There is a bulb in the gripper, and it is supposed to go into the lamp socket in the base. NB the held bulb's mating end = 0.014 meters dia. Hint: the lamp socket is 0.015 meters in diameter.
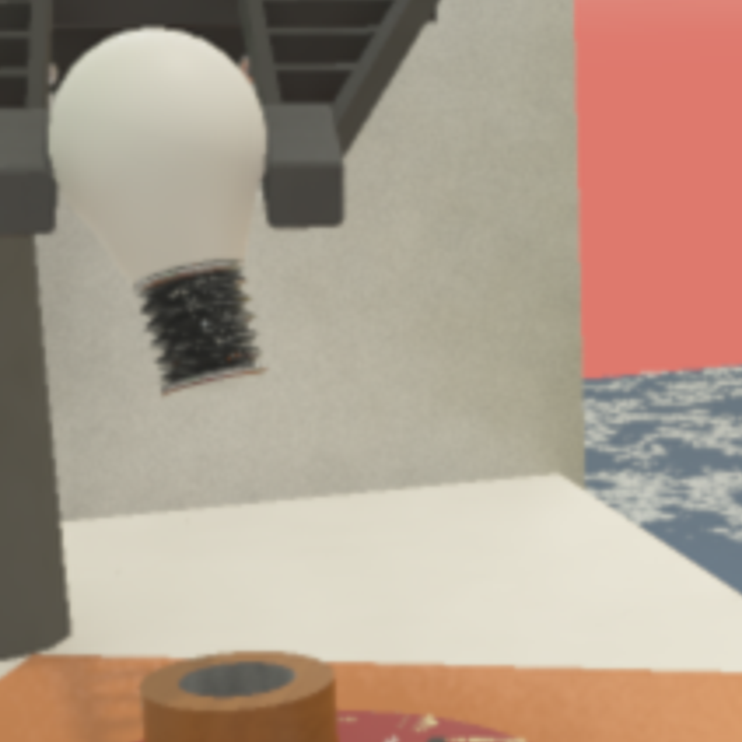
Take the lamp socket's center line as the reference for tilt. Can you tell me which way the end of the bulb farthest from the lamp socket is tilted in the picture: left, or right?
Left
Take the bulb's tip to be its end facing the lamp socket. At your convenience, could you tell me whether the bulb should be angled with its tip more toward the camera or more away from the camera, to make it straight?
Away
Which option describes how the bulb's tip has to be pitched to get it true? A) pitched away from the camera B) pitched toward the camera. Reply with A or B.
A
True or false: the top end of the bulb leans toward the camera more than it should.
False
